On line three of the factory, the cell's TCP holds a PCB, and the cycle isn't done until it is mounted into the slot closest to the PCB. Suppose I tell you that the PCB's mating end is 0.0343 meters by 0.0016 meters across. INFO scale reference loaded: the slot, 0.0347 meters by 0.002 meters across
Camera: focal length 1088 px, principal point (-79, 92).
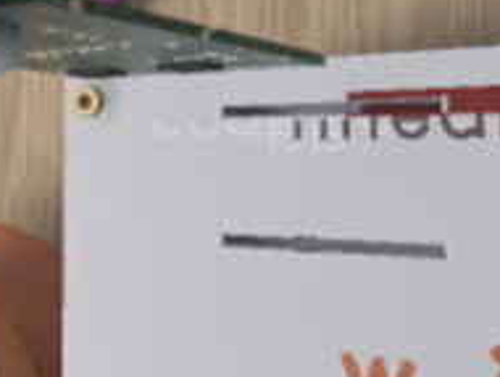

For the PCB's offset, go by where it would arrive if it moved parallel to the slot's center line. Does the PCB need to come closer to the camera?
Yes.
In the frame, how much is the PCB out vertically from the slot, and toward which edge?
3 mm, toward the top edge
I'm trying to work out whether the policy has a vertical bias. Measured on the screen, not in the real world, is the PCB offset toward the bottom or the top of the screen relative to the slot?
Top
